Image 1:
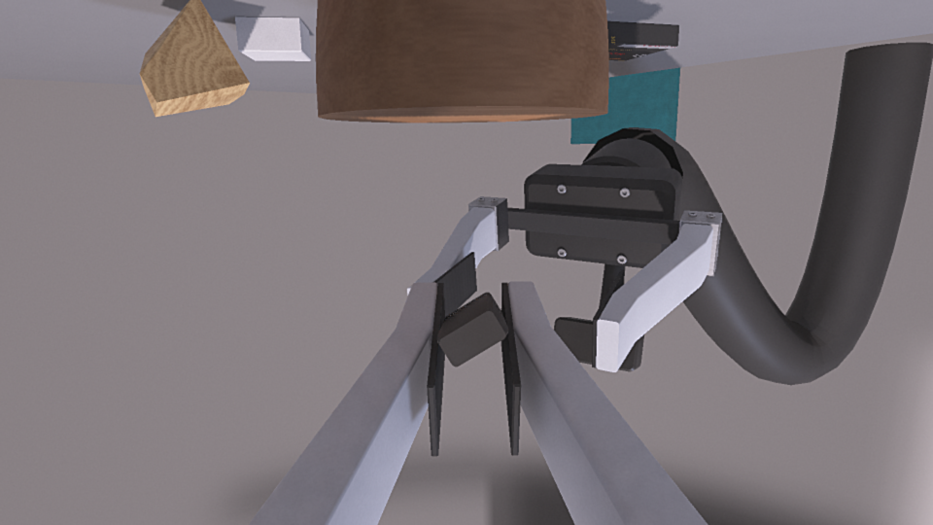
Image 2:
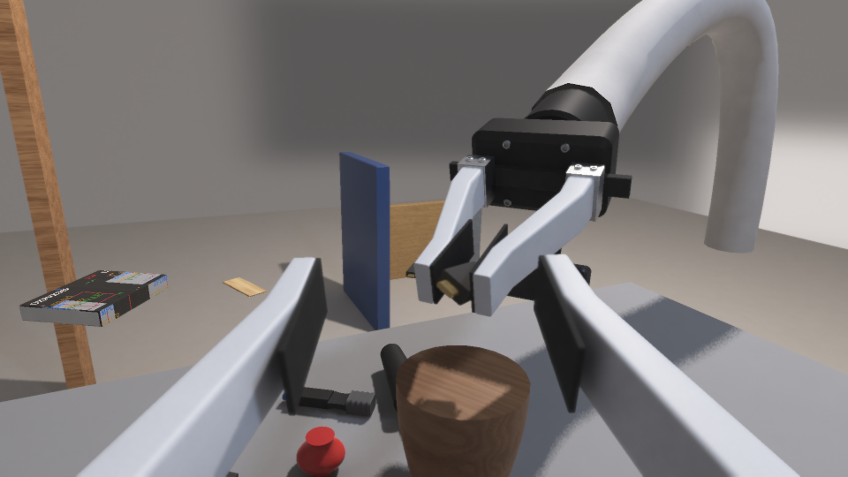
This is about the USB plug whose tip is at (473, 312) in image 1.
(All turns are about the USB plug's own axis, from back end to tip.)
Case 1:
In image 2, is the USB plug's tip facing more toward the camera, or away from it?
toward
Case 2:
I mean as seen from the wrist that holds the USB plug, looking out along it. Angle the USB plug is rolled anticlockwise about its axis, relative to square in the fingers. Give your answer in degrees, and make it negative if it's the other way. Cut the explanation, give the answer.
+30
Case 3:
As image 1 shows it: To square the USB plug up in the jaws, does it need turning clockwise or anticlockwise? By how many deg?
30° clockwise
